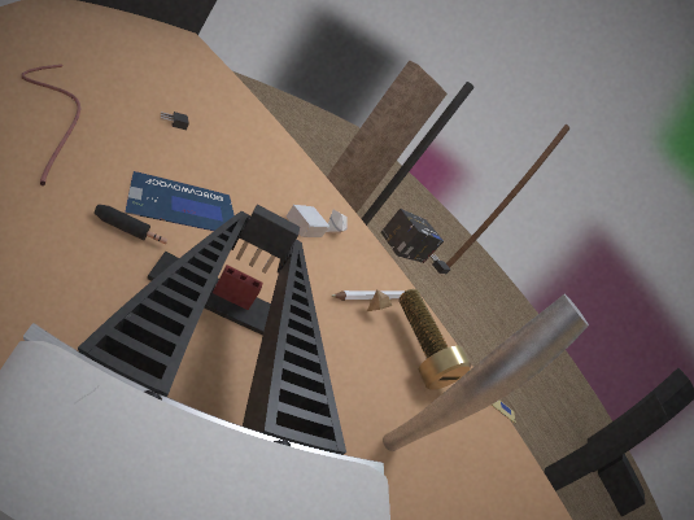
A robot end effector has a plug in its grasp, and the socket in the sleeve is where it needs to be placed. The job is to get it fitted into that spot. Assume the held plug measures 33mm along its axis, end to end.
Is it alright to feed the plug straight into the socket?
No. Shift the plug 4 mm nearer to the camera. Then slide it straight in.

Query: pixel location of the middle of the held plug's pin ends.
[250, 265]

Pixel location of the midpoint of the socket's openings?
[243, 277]

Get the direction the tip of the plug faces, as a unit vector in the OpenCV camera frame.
[-0.52, 0.69, 0.50]

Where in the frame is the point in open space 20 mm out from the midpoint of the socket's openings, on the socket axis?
[258, 251]

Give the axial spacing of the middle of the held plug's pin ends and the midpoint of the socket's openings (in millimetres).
7 mm

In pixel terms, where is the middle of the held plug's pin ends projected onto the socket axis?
[248, 268]

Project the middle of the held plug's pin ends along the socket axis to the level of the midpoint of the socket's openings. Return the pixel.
[245, 273]

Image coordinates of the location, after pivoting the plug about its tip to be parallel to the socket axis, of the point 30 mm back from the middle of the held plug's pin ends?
[275, 223]

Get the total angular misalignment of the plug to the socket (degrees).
0 degrees
